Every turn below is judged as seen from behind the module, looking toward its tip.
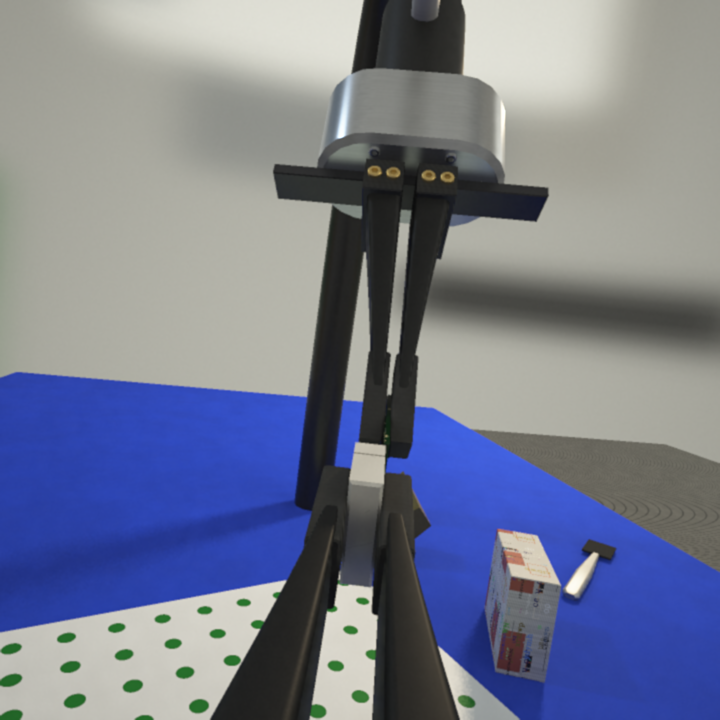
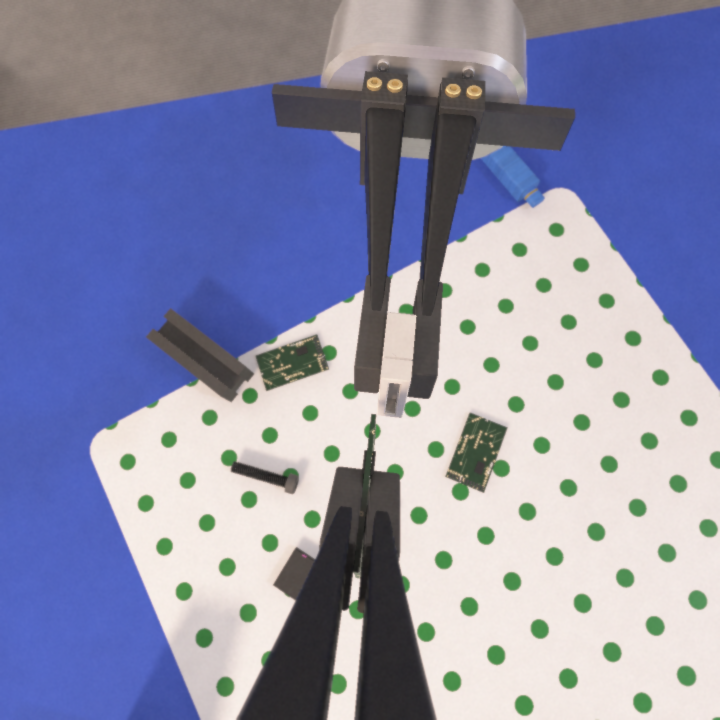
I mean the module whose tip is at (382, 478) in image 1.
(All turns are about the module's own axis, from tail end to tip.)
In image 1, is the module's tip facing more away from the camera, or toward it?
Toward

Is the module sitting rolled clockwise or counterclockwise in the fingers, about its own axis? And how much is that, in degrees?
2° counterclockwise
